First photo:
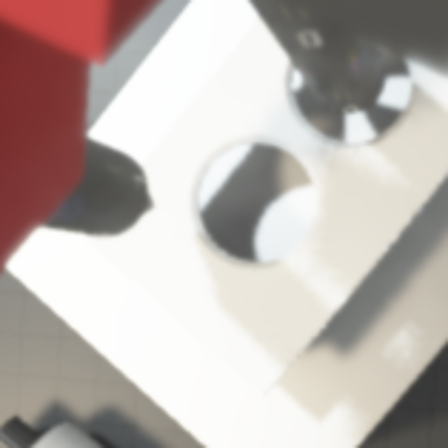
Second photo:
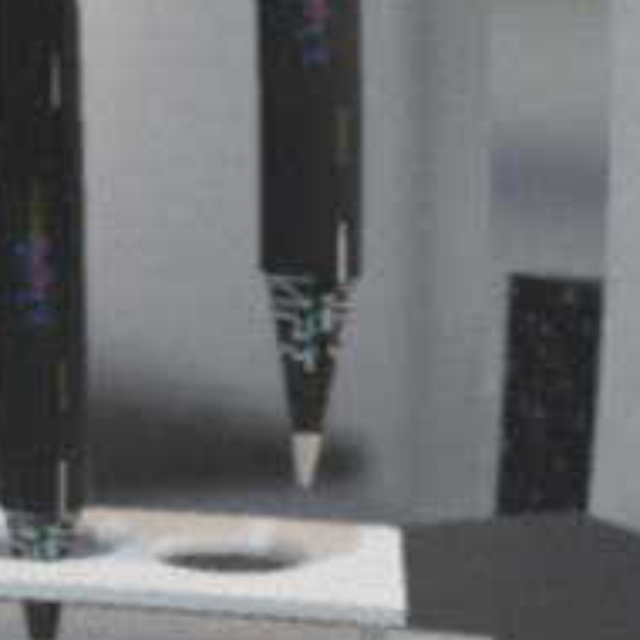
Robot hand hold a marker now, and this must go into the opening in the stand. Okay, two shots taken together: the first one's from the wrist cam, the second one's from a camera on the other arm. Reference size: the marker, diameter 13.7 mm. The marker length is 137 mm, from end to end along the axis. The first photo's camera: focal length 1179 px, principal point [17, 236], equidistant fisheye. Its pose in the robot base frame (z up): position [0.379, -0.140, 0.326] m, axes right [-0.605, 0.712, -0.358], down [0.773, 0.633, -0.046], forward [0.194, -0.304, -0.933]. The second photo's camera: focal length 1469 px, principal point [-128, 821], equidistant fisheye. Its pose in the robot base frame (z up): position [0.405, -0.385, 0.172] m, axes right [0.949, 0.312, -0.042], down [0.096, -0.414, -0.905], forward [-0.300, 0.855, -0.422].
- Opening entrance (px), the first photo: [255, 201]
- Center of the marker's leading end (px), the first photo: [152, 206]
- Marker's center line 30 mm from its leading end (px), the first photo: [101, 191]
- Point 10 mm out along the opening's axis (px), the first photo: [245, 197]
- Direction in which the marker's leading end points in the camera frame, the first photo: [0.36, 0.05, 0.93]
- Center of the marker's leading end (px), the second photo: [304, 483]
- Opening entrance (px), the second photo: [227, 552]
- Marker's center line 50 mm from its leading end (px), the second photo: [310, 110]
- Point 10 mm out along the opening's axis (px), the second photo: [229, 485]
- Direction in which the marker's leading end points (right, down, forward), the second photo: [0.04, 0.91, 0.42]
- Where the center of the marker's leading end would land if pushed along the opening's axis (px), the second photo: [300, 577]
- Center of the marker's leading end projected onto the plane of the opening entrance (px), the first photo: [170, 211]

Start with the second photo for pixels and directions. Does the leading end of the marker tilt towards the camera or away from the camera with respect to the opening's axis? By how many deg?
0°

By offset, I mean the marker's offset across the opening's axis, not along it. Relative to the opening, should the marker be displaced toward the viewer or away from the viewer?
Away from the viewer

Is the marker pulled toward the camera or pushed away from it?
pulled
